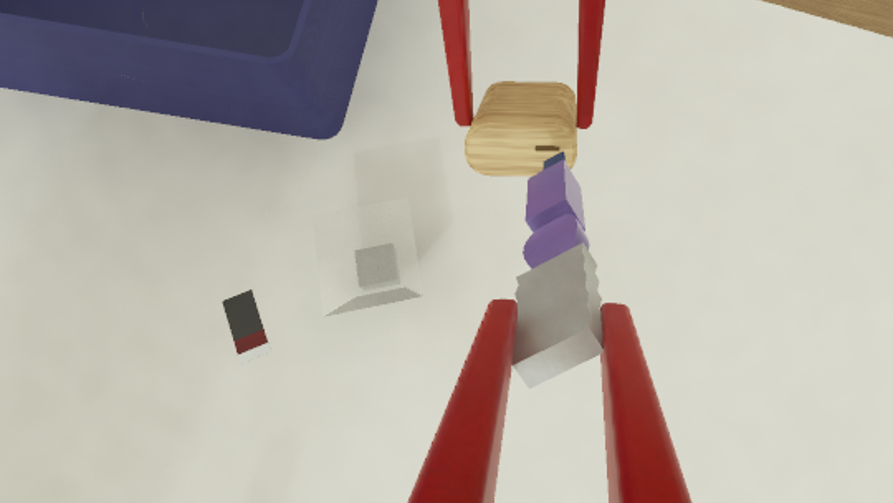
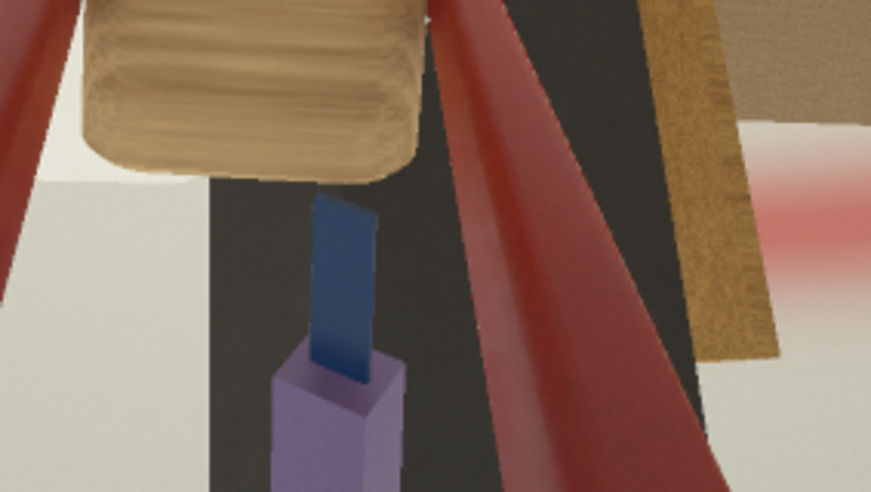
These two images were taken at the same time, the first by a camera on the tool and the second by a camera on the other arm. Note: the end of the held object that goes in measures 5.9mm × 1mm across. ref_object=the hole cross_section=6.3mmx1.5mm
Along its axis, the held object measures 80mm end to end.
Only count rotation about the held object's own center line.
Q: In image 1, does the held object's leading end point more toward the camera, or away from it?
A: away
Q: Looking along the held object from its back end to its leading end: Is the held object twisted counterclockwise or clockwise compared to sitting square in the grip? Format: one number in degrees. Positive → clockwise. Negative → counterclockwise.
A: -31.7
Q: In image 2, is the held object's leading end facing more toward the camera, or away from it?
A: toward
